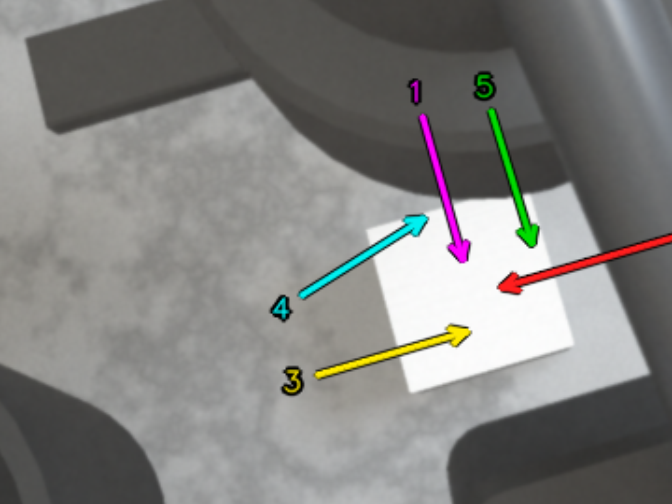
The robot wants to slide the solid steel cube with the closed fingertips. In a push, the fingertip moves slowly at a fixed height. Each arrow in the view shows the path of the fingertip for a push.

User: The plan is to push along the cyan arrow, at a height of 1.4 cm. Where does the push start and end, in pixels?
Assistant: From (302, 295) to (423, 218)

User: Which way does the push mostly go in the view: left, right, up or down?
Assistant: right

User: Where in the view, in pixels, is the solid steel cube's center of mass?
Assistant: (472, 293)

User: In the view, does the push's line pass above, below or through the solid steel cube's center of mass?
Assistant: Above it

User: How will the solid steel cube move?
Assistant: It slides, and turns clockwise by about 40° (seen from above).
